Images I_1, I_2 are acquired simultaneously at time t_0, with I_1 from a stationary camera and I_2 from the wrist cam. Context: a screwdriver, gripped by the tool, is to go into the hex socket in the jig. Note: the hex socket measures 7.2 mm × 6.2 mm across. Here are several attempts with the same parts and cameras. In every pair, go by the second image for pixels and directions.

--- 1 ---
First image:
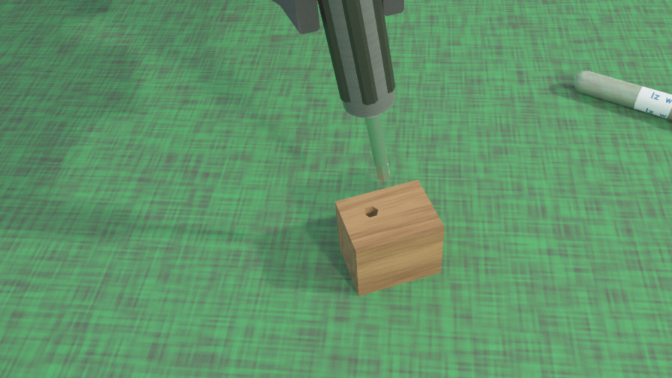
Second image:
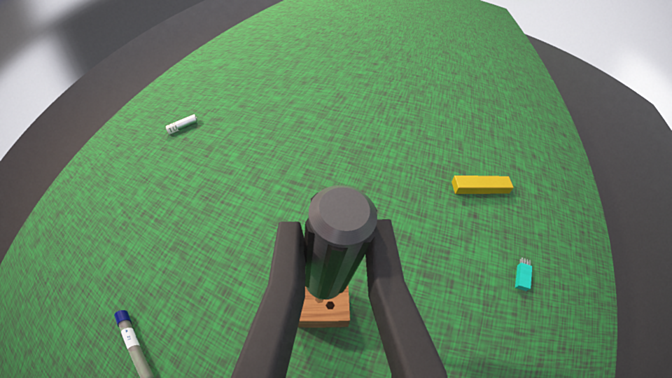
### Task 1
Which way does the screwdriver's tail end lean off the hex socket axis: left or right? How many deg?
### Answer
7° right
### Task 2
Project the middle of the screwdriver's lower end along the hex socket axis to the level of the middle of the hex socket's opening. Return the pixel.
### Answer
(321, 305)
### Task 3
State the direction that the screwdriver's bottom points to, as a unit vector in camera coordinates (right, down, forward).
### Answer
[-0.12, 0.60, 0.79]
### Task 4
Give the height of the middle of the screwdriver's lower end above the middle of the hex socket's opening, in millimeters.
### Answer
20.5

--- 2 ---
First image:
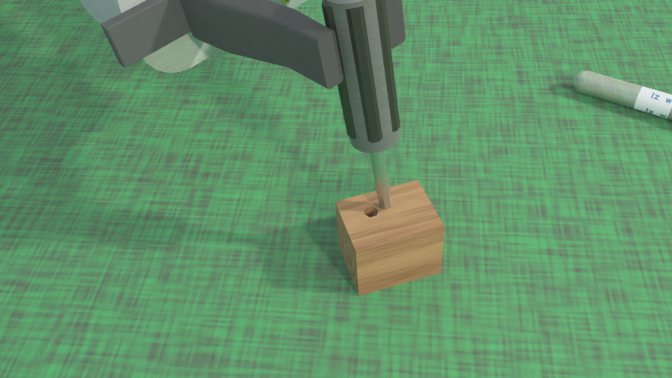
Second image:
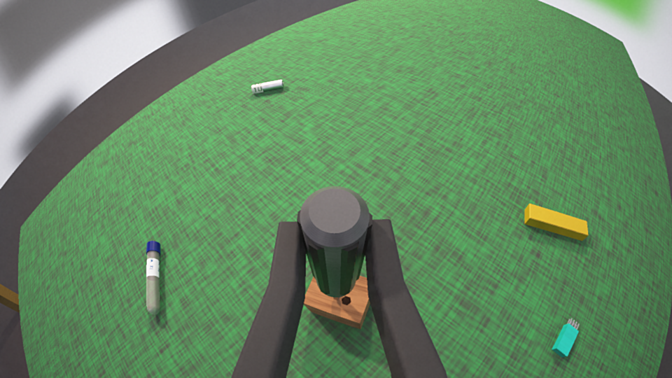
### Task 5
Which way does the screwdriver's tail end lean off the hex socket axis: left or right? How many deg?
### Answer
5° right
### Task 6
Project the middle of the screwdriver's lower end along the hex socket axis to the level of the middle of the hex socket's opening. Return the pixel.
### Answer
(336, 296)
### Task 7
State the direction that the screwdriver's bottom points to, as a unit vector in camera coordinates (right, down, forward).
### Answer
[0.01, 0.59, 0.81]
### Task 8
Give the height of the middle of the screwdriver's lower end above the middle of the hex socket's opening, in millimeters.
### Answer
2.2

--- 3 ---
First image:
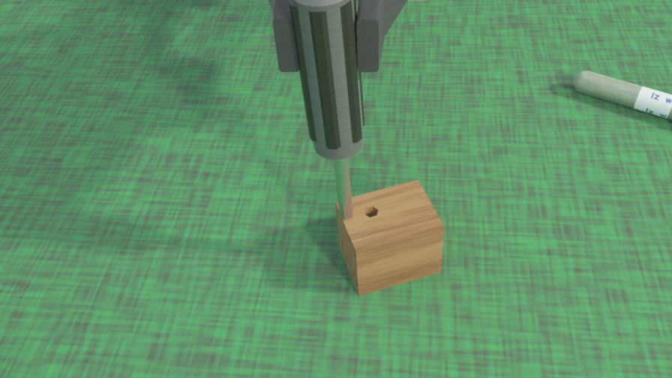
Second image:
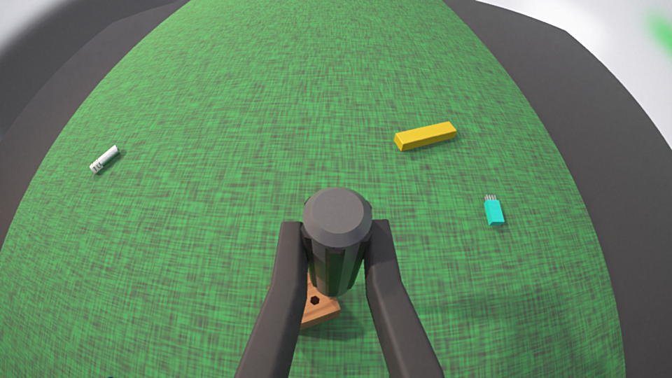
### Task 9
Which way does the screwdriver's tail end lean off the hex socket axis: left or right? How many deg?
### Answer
1° right
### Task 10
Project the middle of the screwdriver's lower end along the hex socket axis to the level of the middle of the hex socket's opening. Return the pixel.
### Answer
(331, 295)
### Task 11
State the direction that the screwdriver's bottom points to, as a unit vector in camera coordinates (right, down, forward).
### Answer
[-0.03, 0.58, 0.81]
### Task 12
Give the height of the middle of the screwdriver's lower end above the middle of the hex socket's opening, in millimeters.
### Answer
1.0

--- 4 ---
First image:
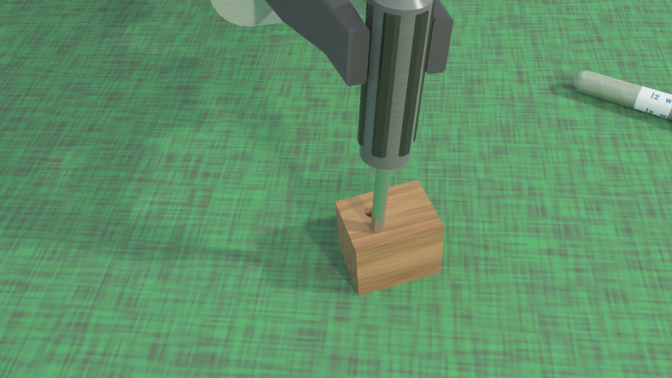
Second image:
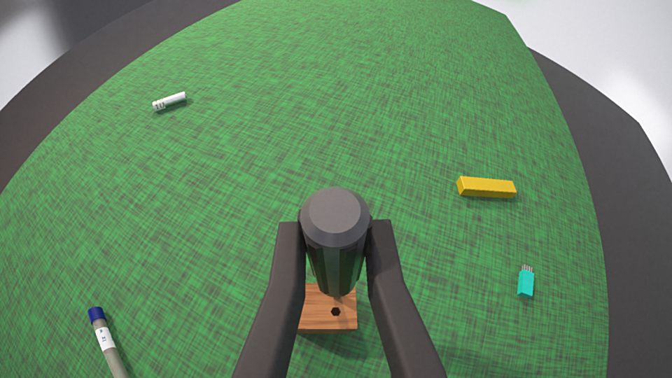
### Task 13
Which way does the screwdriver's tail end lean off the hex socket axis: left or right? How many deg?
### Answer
6° left
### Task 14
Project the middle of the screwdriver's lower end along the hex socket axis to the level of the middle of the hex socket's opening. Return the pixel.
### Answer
(336, 296)
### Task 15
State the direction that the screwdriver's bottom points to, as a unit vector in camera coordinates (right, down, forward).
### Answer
[0.01, 0.59, 0.81]
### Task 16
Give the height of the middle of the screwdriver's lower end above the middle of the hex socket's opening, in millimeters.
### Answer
0.4

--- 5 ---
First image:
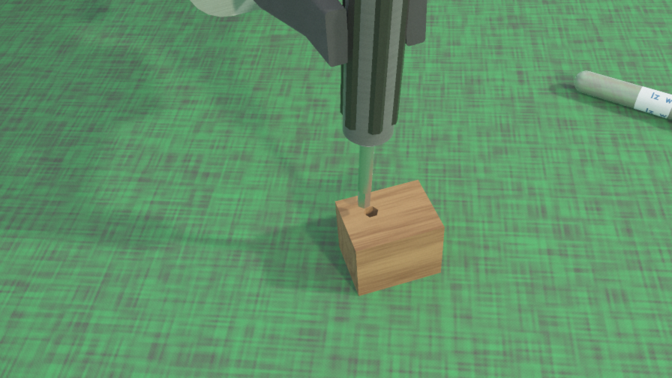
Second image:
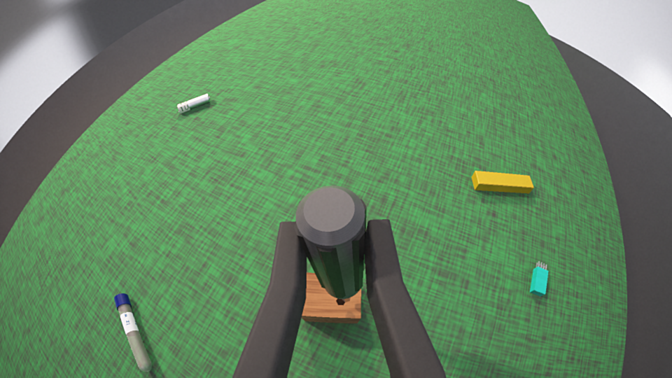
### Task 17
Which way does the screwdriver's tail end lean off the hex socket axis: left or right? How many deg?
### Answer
4° left
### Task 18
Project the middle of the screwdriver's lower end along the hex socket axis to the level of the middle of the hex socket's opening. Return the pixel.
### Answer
(346, 300)
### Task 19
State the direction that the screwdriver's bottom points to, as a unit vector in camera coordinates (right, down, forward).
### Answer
[0.08, 0.60, 0.80]
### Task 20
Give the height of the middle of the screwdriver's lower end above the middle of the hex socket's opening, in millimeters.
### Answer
7.3
